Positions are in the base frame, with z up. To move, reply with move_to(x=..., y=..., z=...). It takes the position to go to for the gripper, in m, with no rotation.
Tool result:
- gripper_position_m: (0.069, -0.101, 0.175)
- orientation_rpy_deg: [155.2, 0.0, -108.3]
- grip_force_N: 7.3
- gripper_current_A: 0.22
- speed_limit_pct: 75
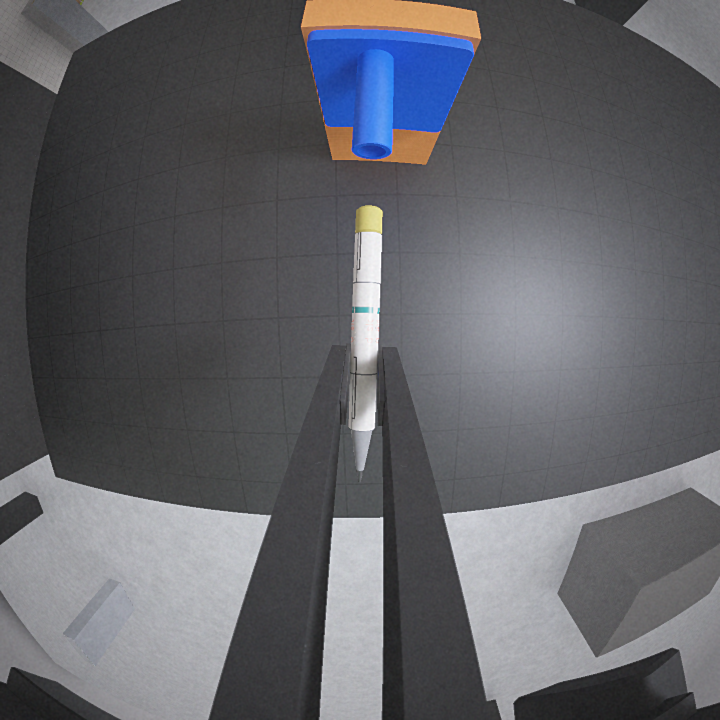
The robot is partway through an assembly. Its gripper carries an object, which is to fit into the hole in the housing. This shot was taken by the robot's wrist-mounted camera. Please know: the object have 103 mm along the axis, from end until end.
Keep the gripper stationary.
move_to(x=0.069, y=-0.101, z=0.175)

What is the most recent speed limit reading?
75%
